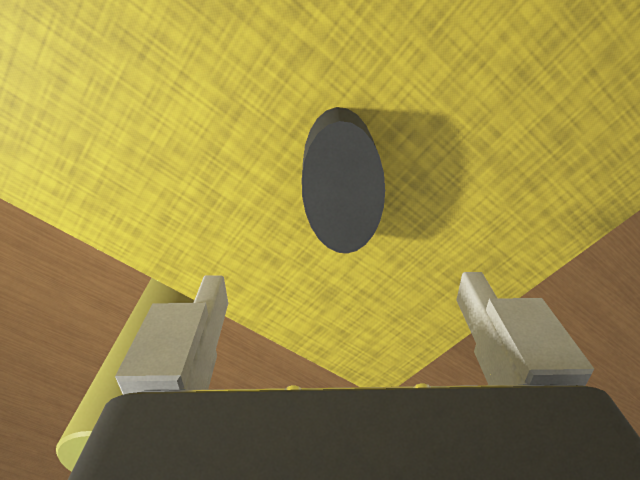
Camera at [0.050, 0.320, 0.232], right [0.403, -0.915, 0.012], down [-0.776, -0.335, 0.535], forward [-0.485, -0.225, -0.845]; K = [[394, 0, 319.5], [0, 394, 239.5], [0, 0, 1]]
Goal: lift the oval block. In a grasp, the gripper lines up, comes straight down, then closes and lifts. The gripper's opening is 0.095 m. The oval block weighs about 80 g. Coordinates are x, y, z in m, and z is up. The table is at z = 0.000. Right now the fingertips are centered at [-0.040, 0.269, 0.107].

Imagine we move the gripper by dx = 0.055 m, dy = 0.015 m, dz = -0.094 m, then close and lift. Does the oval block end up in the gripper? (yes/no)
no

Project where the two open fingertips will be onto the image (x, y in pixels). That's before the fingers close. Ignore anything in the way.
[262, 95] and [440, 93]
